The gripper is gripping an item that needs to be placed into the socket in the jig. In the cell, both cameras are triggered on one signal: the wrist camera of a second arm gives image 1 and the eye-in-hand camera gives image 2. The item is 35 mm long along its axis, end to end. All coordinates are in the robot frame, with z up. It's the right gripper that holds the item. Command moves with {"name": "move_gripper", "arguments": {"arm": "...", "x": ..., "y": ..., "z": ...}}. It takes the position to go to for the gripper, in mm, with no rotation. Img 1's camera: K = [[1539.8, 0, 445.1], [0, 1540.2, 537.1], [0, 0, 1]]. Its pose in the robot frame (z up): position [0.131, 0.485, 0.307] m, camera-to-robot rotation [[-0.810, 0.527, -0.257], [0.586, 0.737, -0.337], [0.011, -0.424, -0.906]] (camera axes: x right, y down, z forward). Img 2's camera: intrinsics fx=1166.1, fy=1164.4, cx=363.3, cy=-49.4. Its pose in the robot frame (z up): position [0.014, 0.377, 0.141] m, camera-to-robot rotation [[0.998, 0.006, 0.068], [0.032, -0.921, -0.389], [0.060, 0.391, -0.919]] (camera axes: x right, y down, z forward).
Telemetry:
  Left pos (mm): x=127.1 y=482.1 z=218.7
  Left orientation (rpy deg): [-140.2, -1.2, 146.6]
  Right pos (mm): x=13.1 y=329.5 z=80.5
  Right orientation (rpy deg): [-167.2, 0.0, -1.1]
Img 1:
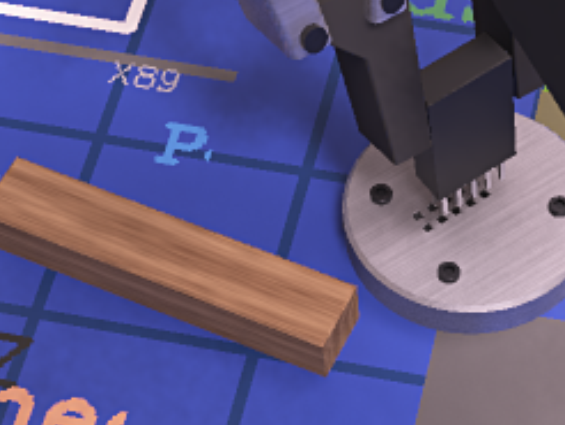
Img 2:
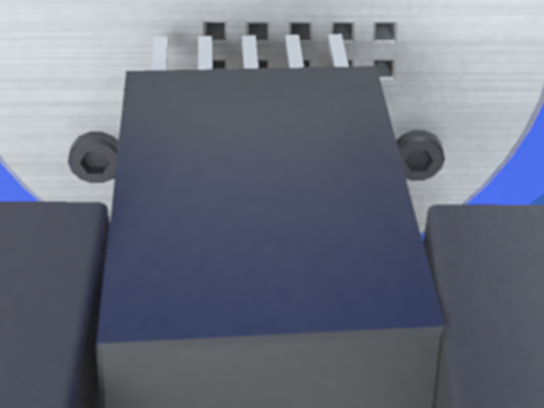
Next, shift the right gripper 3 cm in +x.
{"name": "move_gripper", "arguments": {"arm": "right", "x": 43.1, "y": 329.5, "z": 80.5}}
